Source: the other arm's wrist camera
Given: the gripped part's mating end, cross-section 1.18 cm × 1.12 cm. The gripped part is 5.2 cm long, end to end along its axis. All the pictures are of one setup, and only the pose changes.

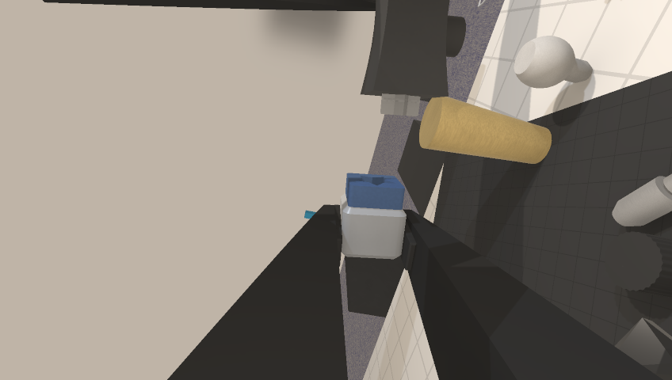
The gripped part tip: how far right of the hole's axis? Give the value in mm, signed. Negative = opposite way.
5.1
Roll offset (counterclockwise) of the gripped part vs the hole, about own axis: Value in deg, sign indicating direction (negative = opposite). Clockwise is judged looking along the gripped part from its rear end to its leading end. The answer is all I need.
2
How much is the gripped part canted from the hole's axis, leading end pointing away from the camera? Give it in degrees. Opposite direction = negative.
-2
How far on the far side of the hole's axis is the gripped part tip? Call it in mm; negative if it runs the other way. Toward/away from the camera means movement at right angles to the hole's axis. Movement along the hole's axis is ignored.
-1.2
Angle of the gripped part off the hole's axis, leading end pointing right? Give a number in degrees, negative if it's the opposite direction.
0
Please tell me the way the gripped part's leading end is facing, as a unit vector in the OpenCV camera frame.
[-0.07, 0.97, 0.22]

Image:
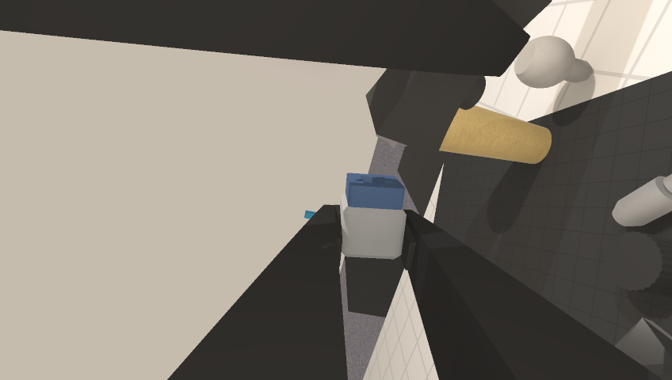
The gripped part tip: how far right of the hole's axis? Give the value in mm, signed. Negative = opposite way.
3.8
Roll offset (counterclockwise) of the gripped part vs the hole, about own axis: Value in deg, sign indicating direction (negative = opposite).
8
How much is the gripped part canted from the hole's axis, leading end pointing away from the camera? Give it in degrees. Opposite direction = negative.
21
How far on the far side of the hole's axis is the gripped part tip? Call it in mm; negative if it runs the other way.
4.7
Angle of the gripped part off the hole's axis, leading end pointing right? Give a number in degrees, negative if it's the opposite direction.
-23
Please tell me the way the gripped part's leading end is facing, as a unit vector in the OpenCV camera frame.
[-0.40, 0.70, 0.59]

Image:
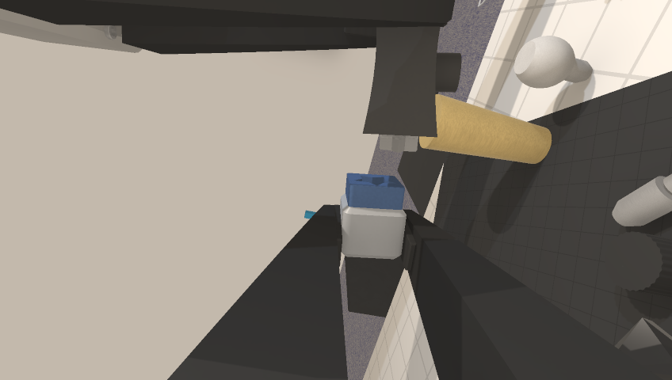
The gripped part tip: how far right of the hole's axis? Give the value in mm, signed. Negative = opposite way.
6.6
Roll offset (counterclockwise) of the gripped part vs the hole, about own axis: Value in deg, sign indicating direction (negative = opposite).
-12
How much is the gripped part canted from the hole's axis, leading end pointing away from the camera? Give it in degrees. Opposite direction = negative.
1
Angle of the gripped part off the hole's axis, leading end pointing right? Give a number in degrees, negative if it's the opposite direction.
2
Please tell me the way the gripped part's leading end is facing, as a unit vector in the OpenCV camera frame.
[-0.03, 0.96, 0.27]

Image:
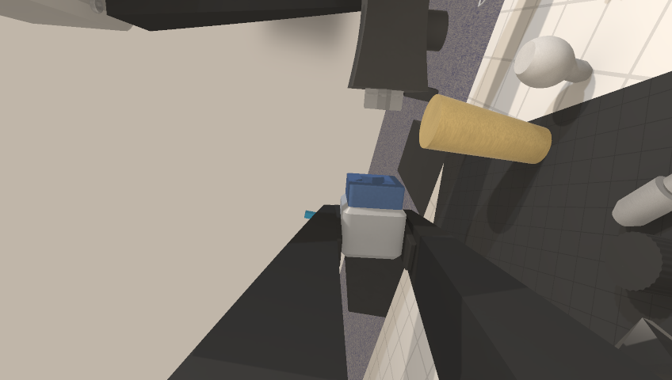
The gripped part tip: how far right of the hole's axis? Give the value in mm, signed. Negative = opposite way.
0.0
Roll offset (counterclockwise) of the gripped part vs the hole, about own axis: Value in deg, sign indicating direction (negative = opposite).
0
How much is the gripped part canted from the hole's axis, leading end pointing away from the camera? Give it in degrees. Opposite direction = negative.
0
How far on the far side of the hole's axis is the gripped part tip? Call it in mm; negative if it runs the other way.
0.0
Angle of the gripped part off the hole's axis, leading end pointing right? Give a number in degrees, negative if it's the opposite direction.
0
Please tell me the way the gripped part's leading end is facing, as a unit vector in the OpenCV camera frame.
[-0.07, 0.96, 0.26]

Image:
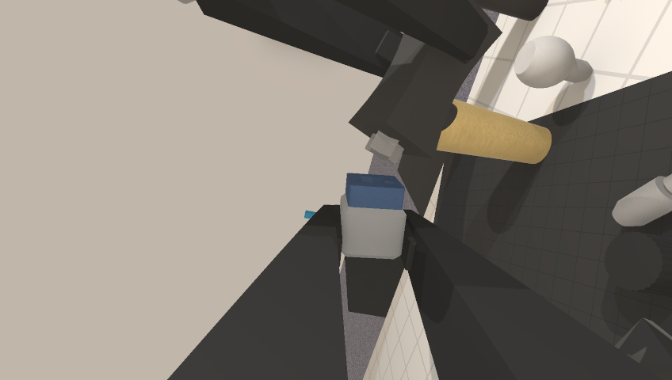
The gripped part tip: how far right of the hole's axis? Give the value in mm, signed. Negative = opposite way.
1.0
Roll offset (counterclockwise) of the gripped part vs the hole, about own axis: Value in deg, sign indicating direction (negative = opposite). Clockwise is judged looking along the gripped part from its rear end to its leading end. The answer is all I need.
20
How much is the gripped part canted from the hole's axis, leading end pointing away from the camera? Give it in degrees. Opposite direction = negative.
-20
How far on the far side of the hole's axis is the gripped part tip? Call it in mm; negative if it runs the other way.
1.3
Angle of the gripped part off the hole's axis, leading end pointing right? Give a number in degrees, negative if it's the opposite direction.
-23
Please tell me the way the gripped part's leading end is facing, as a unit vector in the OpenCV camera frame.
[-0.48, 0.87, -0.04]

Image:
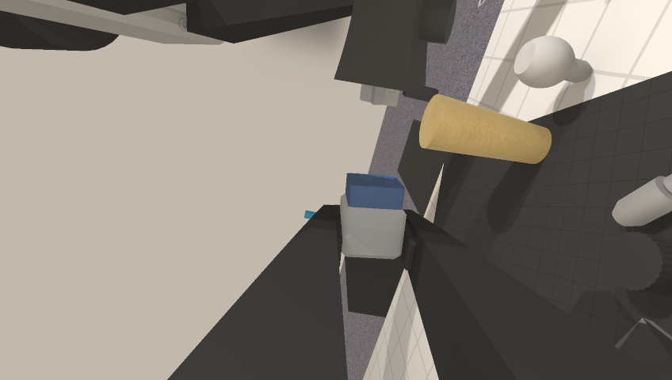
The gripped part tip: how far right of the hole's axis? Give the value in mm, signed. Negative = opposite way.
-0.8
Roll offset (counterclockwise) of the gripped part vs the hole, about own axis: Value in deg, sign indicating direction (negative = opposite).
-26
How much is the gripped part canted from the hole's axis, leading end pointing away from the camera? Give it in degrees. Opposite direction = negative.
8
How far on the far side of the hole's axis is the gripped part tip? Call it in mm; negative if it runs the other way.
-2.8
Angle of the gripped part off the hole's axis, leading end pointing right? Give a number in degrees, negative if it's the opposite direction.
-3
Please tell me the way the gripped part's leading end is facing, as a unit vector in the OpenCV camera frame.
[-0.11, 0.91, 0.40]

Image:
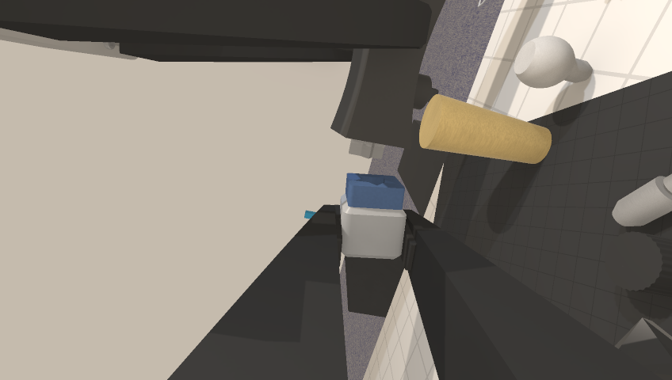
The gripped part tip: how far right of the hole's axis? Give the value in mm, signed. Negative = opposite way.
-4.3
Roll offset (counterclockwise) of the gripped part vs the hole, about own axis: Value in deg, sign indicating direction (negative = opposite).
10
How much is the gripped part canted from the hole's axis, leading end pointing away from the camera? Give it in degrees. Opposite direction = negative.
-1
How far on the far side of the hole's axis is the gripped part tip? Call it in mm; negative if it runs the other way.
3.6
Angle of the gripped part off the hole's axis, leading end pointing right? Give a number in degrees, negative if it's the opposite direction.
-7
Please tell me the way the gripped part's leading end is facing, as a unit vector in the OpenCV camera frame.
[-0.19, 0.95, 0.25]

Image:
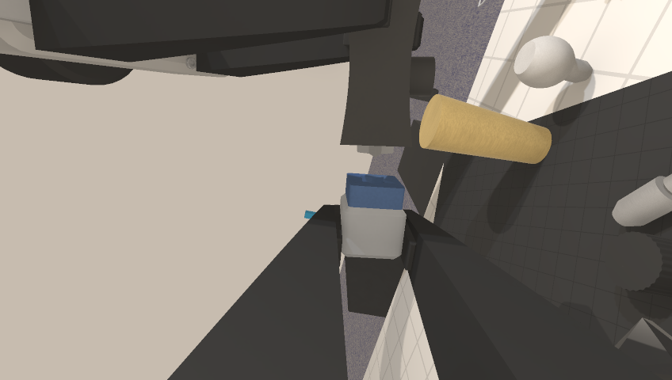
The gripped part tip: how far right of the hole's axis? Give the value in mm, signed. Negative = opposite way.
-0.7
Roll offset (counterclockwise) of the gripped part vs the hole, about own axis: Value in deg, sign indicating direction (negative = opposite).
-8
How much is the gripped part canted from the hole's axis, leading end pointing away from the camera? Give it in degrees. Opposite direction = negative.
11
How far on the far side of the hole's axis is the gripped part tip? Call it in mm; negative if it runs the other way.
2.2
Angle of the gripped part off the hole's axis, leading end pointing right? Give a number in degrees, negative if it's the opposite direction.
3
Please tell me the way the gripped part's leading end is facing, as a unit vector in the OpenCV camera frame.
[0.00, 0.90, 0.44]
